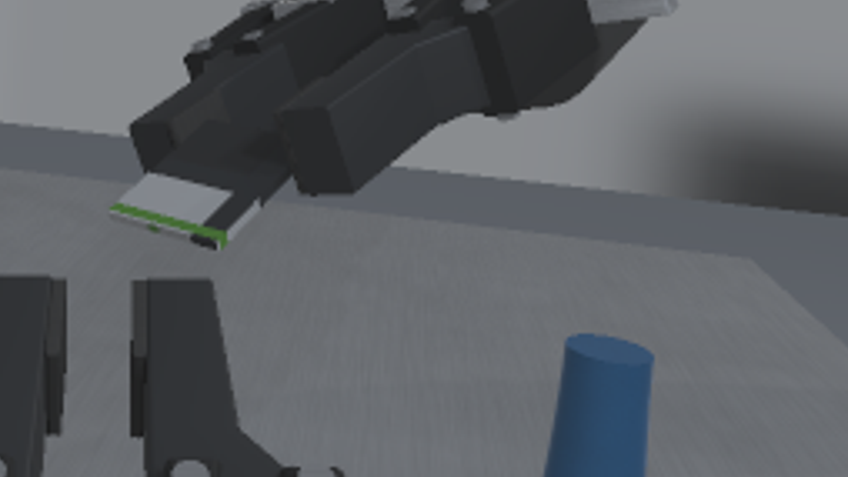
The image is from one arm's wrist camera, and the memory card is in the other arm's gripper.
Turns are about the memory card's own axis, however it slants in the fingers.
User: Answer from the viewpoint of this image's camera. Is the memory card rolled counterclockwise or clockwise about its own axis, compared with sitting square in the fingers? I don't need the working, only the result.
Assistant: clockwise

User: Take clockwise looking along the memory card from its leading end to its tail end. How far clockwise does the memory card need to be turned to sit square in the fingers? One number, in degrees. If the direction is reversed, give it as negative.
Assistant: -14

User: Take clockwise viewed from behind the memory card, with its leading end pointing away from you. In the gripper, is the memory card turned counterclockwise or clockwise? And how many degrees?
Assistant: counterclockwise, 14°
